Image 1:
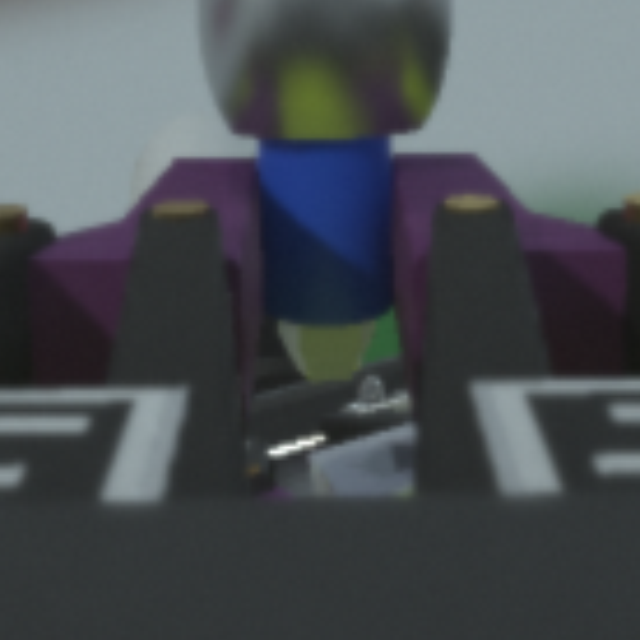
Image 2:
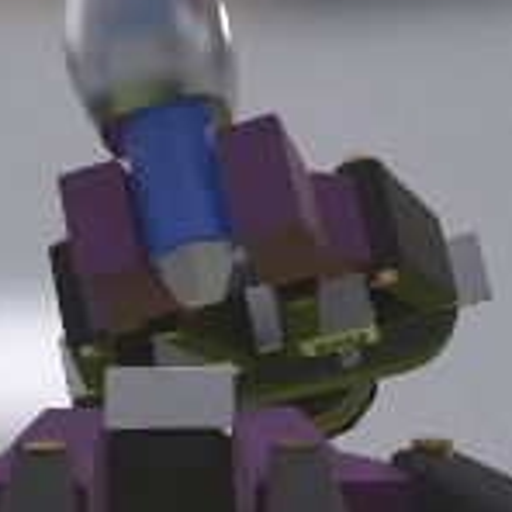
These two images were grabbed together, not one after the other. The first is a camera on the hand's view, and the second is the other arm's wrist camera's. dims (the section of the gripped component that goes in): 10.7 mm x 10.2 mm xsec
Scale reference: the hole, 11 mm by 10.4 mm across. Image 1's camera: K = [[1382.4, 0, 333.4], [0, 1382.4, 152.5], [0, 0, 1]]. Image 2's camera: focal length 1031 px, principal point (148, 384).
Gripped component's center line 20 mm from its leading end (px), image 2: (177, 176)
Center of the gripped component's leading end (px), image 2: (204, 300)

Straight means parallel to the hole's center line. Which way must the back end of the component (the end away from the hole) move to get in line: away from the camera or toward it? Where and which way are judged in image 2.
Toward it

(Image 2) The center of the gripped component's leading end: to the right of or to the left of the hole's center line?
Right

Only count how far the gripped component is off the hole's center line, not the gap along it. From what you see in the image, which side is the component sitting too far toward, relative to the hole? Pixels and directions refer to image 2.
The right
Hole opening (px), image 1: (402, 454)
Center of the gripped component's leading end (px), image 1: (329, 371)
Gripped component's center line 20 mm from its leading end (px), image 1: (325, 193)
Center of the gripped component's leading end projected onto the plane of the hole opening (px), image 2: (205, 370)
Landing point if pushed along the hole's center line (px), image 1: (350, 461)
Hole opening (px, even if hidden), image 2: (169, 371)

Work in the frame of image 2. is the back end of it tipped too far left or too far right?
left

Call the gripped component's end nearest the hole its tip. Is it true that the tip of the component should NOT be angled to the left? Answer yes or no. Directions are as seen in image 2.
no
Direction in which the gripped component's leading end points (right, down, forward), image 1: [0.02, 0.98, 0.19]

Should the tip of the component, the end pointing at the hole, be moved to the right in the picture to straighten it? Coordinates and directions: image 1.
Yes

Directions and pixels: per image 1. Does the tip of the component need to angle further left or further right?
Further right

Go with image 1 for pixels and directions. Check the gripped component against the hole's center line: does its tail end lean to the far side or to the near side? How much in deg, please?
5 degrees to the near side

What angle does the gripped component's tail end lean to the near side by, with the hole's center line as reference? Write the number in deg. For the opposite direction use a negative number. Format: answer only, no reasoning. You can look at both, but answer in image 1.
5
